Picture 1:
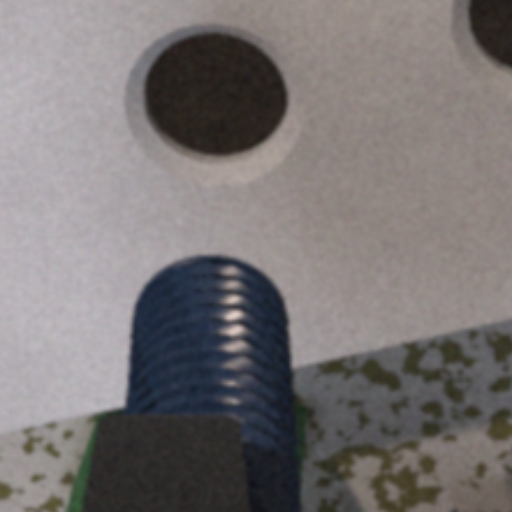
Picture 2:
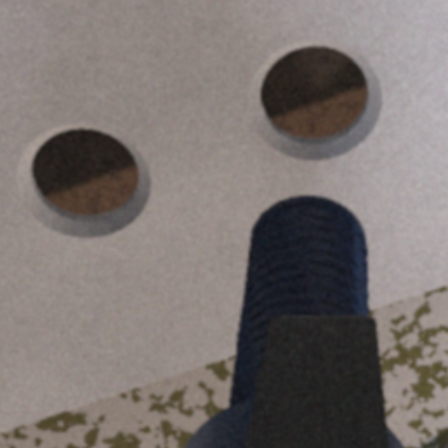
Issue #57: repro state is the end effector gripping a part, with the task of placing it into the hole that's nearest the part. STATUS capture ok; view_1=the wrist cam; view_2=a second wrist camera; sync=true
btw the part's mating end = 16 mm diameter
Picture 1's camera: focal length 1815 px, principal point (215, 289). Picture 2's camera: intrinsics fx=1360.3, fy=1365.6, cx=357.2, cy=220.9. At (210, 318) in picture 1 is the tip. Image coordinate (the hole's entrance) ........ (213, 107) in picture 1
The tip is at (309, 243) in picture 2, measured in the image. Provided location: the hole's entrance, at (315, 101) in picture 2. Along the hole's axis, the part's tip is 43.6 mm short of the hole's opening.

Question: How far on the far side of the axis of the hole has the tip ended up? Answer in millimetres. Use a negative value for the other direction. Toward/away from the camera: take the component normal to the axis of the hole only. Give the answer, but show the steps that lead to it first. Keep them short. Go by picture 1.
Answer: Picture 1: tip at (210, 318), hole at (213, 107)
Picture 2: tip at (309, 243), hole at (315, 101)
Let g be the gap along the axis, d the offset away from picture 1's camera, and s the offset to the right in picture 1
s ≈ 3.7 mm
In picture 1 it looks 20.5 mm out along the axis: 0.46 g + 0.89 d - 0.02 s = 20.5
In picture 2 it looks 18.3 mm out along the axis: 0.45 g - 0.86 d - 0.23 s = 18.3
Solving: g = 43.6 mm, d = 0.6 mm
So: 0.6
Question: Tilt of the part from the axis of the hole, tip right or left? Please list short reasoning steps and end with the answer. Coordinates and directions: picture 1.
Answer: Tip at (210, 318)
10 mm back along its center line: (210, 376)
If it were straight, that would be at (200, 376)
The difference has a component of 9.1 px right
At about 10.57 px/mm, that's 9.1 / 10.57 = 0.9 mm
Its back end leans asin(0.9 / 10) = 5° that way, so its tip points left
So: Left
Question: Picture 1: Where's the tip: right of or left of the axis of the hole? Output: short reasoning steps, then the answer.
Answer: Tip at (210, 318), hole at (213, 107)
Gap along the axis ≈ 43.6 mm
Pushed straight in, it lands at (243, 117)
Its miss has a component of 30.8 px right
Scale that way ≈ 8.39 px/mm
Offset = 30.8 / 8.39 = 3.7 mm
So: Right
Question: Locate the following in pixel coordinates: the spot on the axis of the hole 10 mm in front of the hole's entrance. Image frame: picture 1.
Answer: (206, 146)
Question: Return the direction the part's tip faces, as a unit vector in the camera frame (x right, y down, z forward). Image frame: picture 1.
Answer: [0.00, -0.53, 0.85]
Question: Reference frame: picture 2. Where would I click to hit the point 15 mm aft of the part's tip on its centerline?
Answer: (305, 310)
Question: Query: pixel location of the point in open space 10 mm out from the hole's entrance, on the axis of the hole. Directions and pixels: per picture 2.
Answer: (319, 130)
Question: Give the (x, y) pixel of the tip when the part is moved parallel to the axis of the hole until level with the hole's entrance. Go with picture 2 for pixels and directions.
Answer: (293, 95)
